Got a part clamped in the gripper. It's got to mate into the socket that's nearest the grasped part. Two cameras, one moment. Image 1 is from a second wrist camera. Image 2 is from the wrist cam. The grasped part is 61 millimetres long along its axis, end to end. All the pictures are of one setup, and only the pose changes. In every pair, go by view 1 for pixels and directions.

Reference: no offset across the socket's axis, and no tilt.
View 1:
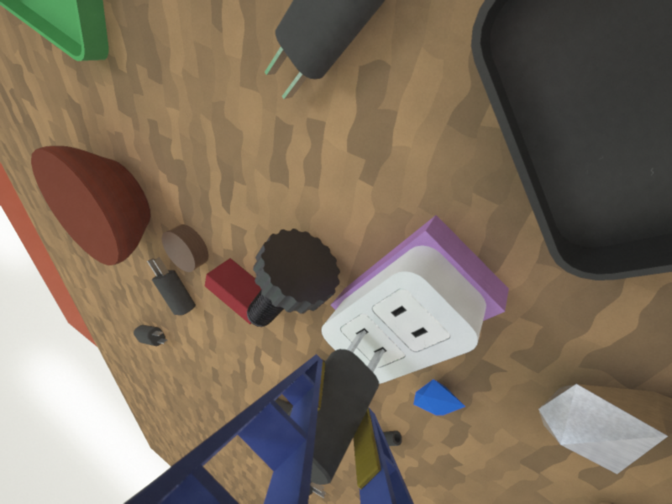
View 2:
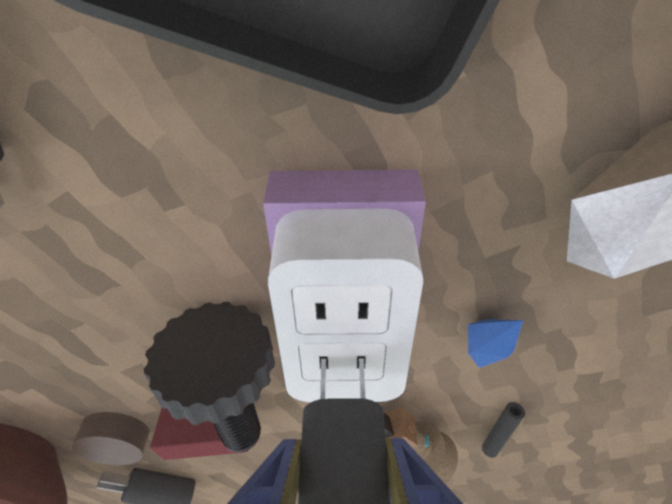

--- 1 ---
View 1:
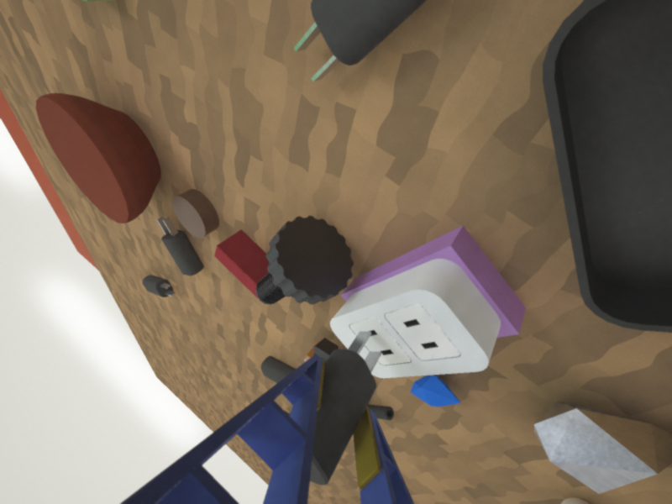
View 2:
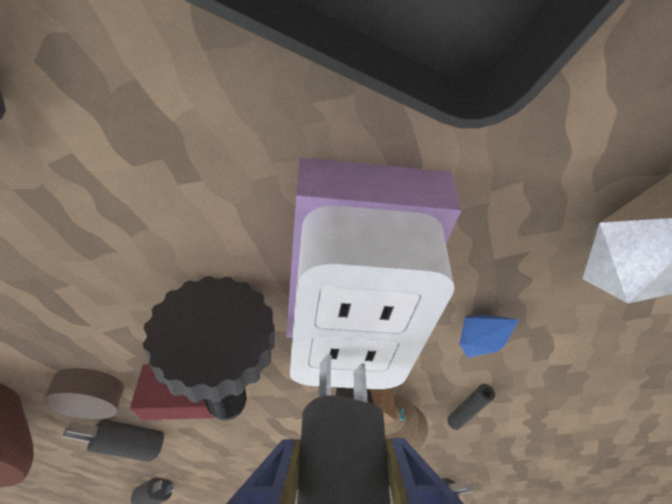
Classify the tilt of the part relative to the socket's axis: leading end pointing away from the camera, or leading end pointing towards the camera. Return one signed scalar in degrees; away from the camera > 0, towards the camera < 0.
6.2
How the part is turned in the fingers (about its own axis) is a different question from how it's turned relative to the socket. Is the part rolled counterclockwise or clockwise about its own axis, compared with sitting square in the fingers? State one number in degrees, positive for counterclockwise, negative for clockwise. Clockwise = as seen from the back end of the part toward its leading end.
-25.3
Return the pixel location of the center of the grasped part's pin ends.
(370,342)
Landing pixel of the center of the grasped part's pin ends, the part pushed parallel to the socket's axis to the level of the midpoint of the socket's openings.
(373,338)
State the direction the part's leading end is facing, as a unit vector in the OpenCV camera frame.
[0.49, -0.48, 0.72]
